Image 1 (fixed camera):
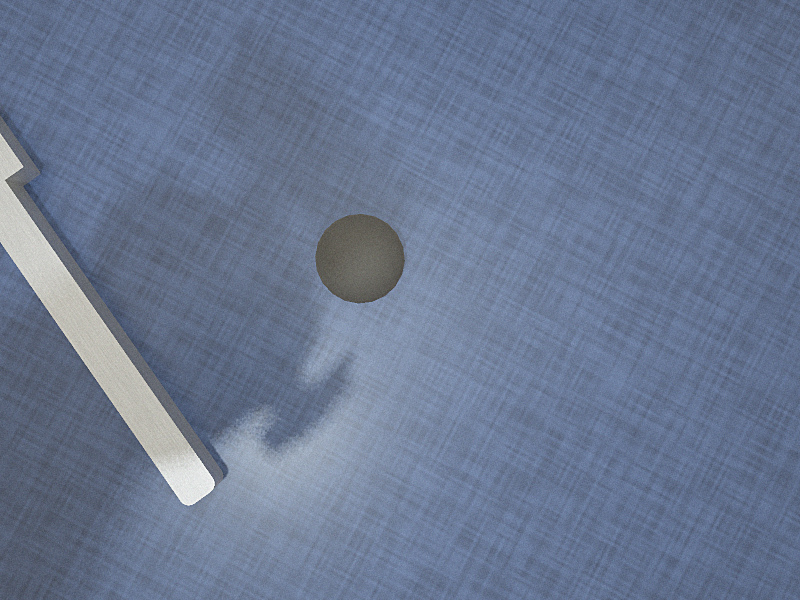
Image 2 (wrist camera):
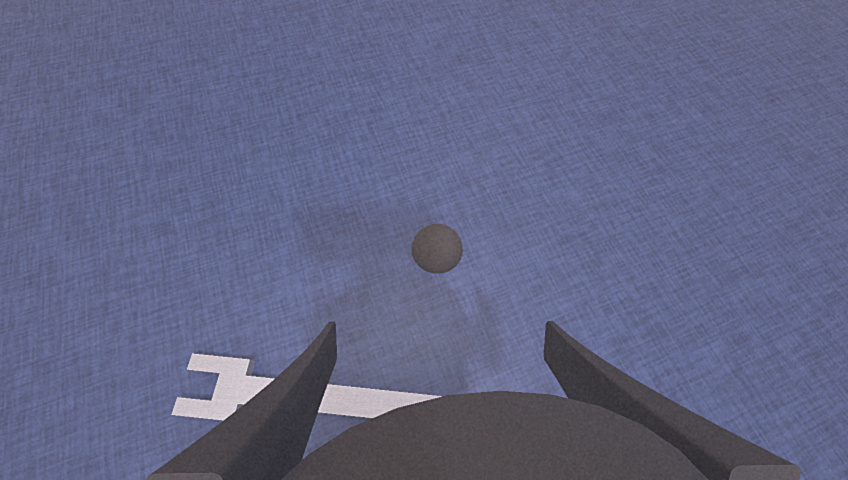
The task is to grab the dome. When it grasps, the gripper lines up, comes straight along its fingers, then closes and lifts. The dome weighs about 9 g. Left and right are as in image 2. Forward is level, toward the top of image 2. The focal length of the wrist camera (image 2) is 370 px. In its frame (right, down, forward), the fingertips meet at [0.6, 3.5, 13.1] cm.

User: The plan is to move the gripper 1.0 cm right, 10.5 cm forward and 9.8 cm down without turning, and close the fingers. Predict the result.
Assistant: The fingers miss it, and close on air.

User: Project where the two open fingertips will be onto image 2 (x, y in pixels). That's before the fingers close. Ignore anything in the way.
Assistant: [390, 210] and [494, 211]

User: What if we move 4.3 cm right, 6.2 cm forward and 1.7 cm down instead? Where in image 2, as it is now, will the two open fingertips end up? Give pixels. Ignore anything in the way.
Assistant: [450, 209] and [606, 210]

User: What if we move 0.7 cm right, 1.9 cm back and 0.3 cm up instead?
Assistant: [350, 399] and [576, 397]

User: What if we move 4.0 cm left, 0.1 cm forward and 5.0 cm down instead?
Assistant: [272, 353] and [428, 353]

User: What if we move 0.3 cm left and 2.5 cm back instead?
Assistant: [318, 419] and [544, 417]

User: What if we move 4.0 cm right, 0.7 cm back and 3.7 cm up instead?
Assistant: [463, 344] and [745, 343]

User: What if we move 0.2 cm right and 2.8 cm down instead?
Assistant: [353, 350] and [527, 349]

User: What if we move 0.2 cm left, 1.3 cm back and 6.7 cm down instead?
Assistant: [356, 388] and [502, 387]

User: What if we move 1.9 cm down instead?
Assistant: [345, 347] and [529, 347]
